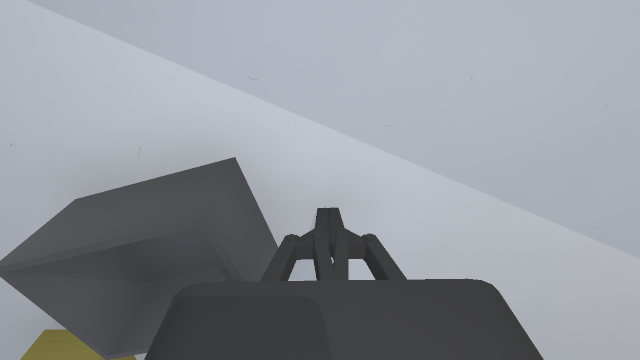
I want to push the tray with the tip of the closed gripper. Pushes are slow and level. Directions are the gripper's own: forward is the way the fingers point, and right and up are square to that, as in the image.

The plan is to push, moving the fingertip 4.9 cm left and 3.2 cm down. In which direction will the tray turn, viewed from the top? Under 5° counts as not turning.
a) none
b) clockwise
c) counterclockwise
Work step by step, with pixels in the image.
The push goes from (327, 214) to (255, 251).
In the image, it goes mostly left.
The center of mass is at (173, 253). Projected to the push's height, it's at (183, 236).
The push's line passes below the center of mass.
Pushing left, below the center of mass, turns it clockwise.
Answer: b
